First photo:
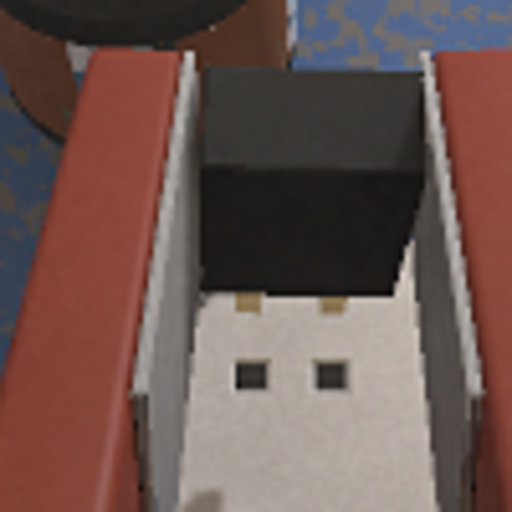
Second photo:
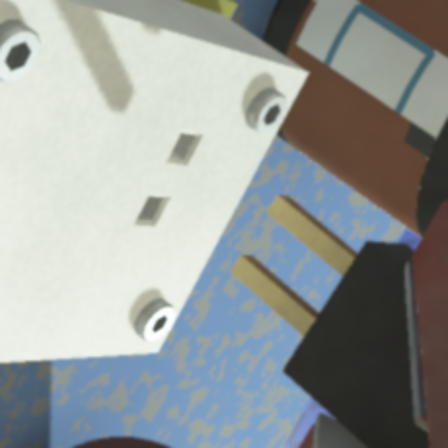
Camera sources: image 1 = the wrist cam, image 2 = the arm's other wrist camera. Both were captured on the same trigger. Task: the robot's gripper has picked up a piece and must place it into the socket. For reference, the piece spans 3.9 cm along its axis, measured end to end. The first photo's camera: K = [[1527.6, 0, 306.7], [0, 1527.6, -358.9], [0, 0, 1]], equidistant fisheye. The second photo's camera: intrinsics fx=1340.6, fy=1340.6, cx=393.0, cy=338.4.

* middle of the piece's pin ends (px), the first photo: (289, 303)
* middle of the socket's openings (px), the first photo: (290, 376)
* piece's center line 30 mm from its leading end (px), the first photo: (307, 170)
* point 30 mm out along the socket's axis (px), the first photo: (287, 267)
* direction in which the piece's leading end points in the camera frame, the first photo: [-0.06, 0.72, 0.69]
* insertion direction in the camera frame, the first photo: [0.00, 0.72, 0.69]
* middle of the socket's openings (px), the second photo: (168, 179)
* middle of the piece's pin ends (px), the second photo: (259, 234)
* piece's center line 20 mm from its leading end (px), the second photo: (389, 344)
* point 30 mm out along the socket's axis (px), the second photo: (370, 331)
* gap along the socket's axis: 11.0 mm
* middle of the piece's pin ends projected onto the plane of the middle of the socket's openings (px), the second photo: (190, 182)
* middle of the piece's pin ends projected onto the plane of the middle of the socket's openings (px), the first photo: (290, 340)

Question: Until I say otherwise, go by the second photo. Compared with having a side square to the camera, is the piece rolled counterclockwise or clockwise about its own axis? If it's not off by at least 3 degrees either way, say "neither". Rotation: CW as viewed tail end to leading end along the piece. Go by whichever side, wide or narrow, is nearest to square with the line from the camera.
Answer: counterclockwise

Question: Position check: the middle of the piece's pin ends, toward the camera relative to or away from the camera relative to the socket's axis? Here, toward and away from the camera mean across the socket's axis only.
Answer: away

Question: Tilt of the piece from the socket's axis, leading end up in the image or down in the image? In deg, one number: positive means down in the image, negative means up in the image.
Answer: -3

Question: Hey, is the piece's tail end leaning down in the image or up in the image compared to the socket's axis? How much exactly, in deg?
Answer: down, 3 degrees
